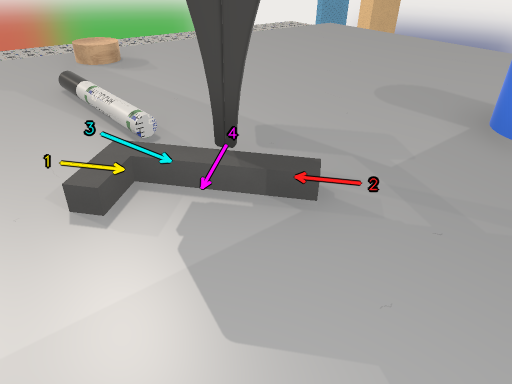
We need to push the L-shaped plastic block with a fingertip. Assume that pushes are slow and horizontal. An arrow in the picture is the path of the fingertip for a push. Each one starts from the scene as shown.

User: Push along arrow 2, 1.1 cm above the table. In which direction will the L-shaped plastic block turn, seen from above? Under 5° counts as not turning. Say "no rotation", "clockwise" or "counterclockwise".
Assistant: no rotation

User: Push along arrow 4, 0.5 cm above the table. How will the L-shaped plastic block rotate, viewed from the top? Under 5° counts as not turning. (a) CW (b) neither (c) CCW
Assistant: a
